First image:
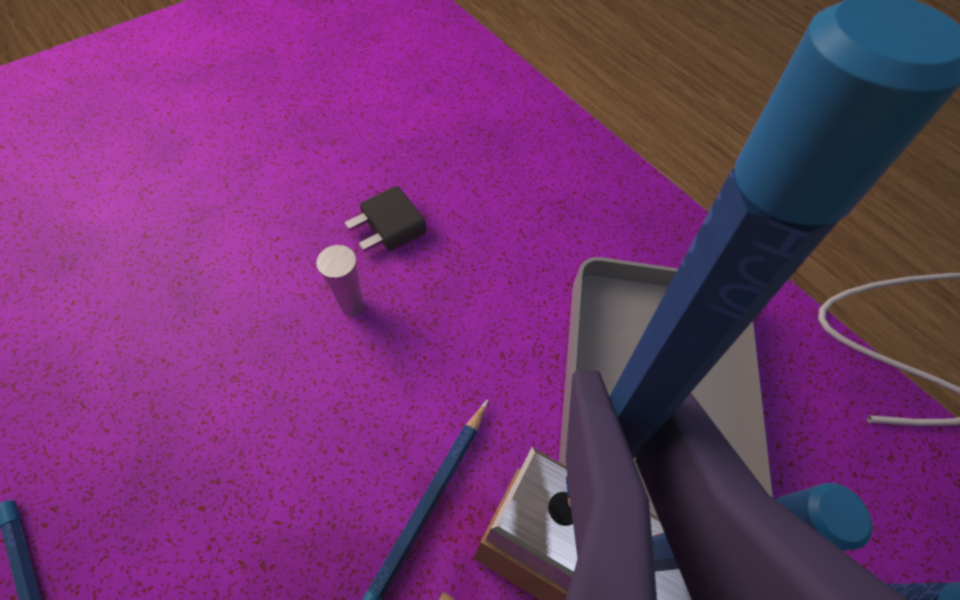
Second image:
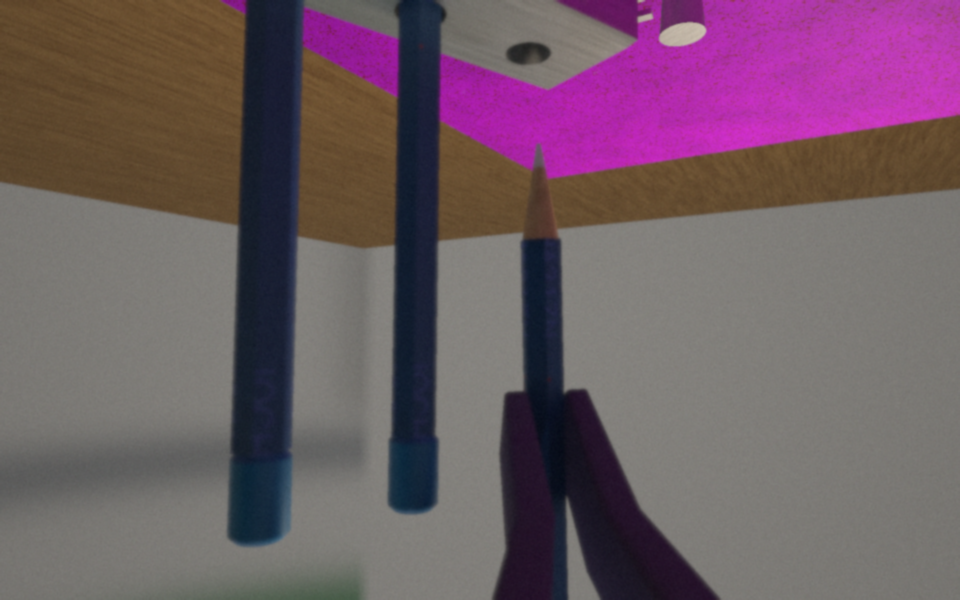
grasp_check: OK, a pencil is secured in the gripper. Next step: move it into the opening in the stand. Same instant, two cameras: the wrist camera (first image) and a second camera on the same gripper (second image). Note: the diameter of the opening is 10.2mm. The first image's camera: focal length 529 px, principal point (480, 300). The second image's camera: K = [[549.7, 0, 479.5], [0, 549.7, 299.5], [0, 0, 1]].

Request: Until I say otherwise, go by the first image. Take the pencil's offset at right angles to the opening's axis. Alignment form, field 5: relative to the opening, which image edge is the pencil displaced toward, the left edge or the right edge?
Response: Left edge
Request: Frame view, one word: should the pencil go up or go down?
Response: up
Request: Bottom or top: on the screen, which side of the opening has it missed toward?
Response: bottom
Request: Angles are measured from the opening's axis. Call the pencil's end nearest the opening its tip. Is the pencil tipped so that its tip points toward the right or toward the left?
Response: Its tip points toward the right.
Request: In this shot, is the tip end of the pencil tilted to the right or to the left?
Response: It's tilted to the right.
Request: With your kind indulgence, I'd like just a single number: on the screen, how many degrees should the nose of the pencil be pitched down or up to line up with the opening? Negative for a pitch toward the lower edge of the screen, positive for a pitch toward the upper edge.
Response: +3°
